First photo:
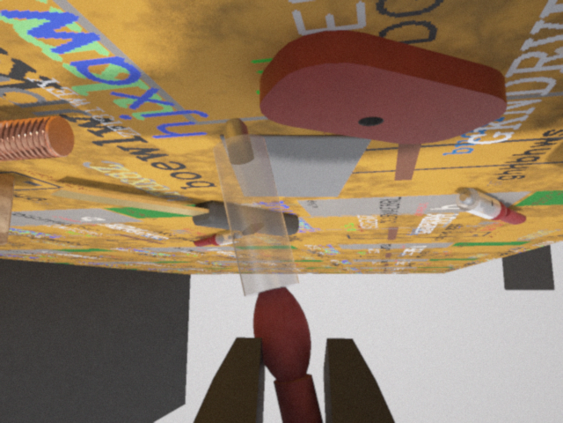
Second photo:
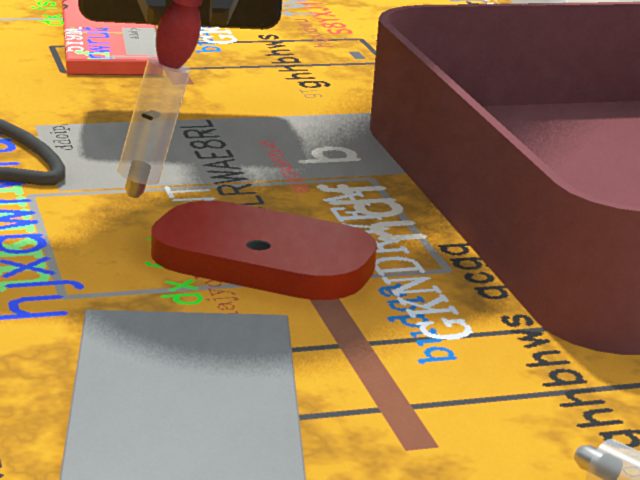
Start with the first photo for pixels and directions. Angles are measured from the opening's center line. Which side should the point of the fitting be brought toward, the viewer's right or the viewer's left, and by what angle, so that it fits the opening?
The viewer's right, 14°
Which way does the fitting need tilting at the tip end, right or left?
Right
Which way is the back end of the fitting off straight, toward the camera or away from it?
Toward the camera, by 2°.
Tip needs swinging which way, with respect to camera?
Toward the camera.
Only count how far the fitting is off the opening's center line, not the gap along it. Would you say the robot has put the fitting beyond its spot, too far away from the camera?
No
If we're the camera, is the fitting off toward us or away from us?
toward us
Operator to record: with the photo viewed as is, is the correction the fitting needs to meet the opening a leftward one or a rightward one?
Rightward
